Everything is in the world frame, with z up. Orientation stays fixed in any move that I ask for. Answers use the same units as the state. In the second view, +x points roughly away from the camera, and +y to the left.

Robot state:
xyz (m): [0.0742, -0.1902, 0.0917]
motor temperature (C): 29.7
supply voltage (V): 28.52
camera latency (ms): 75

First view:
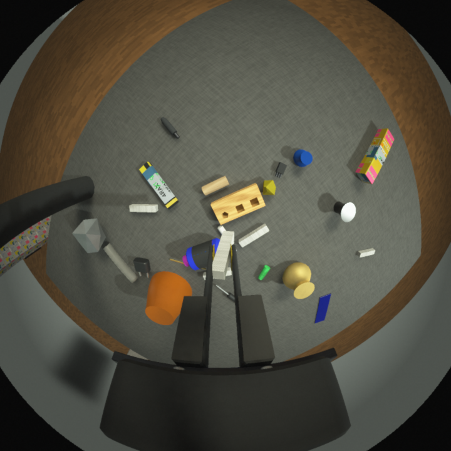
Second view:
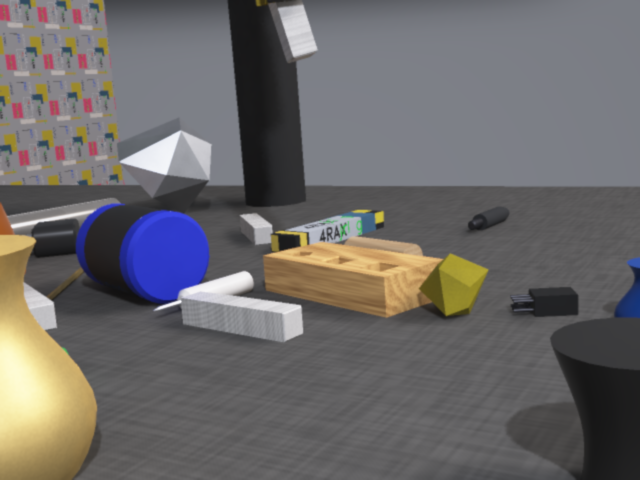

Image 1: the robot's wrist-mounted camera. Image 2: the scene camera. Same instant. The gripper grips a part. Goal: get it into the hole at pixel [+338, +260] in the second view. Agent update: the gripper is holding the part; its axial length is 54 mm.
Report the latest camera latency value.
75 ms
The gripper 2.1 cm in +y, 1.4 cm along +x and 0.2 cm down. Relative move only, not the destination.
[0.0140, 0.0210, -0.0020]
